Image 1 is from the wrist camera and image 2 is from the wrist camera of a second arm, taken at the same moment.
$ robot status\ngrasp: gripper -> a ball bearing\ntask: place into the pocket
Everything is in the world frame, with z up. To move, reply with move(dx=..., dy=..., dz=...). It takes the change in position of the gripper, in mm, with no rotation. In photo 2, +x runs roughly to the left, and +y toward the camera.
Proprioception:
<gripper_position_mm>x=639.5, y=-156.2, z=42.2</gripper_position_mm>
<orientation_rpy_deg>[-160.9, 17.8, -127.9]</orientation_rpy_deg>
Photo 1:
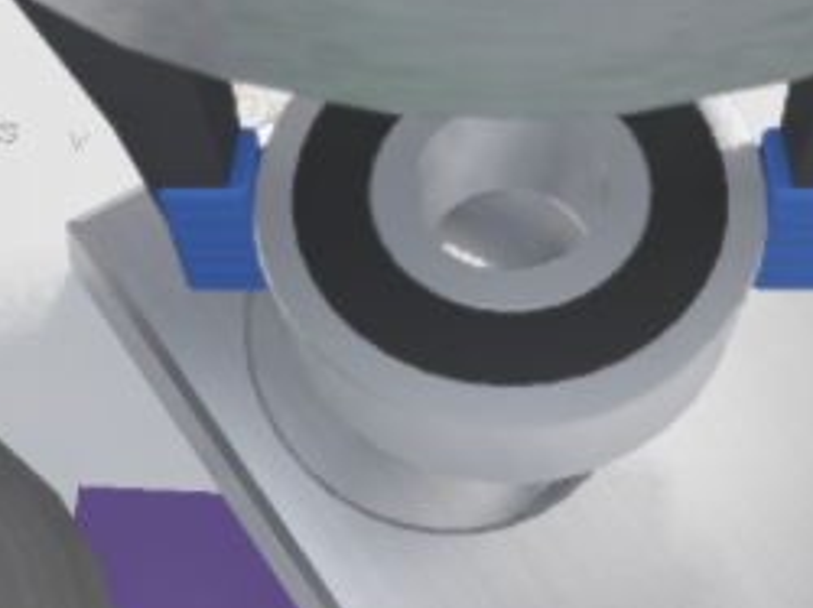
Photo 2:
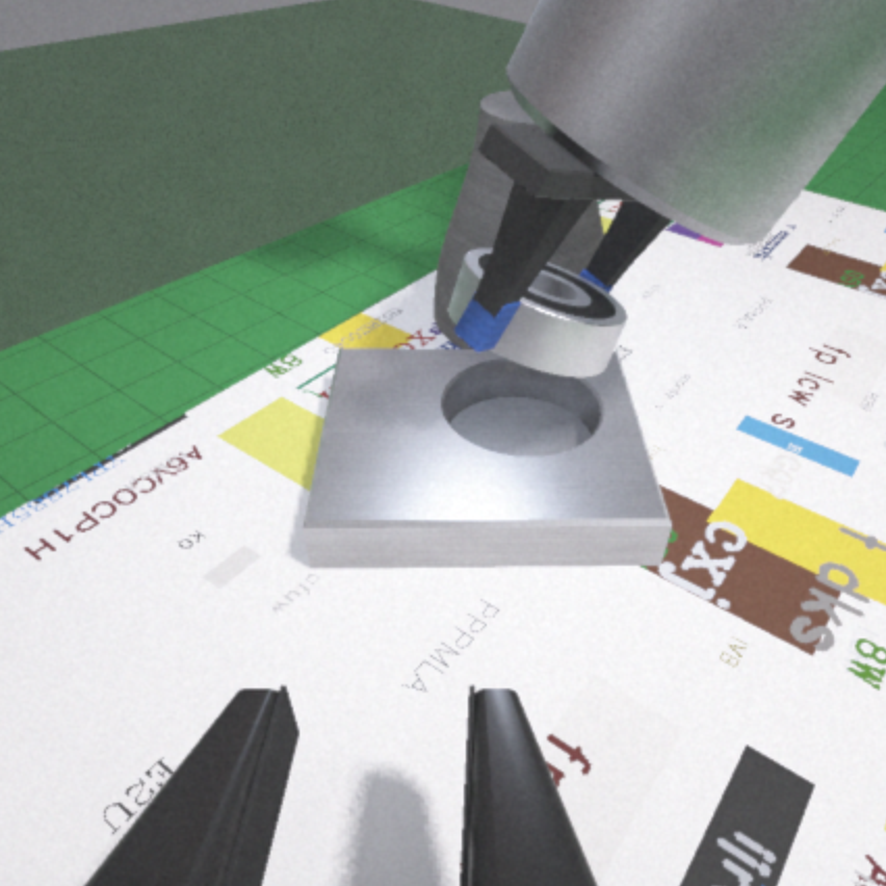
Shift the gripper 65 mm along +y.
move(dx=0.0, dy=65.0, dz=0.0)
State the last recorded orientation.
[-160.9, 17.8, -127.9]
